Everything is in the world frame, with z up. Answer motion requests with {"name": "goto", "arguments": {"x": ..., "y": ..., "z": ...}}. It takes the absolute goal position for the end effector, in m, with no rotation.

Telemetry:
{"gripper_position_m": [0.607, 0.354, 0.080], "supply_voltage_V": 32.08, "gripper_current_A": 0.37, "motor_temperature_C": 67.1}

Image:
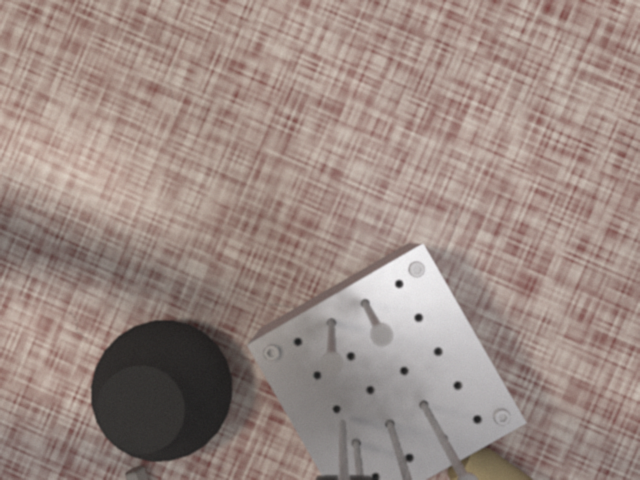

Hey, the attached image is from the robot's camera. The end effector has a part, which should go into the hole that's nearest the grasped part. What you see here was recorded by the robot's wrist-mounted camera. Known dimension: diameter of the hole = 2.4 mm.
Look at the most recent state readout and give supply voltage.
32.08 V
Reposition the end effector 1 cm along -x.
{"name": "goto", "arguments": {"x": 0.597, "y": 0.354, "z": 0.080}}
